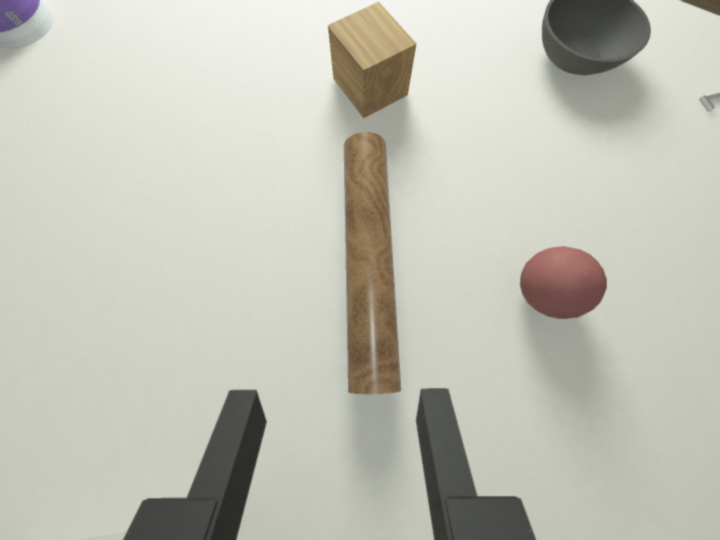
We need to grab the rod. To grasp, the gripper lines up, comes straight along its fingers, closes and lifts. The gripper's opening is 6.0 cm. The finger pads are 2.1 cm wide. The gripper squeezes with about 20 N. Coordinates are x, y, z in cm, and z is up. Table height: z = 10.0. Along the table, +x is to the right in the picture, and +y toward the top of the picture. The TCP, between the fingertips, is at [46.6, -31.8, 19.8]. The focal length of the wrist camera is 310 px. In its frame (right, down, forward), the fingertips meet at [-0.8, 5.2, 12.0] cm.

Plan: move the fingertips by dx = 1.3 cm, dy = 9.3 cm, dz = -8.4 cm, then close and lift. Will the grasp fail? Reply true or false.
false
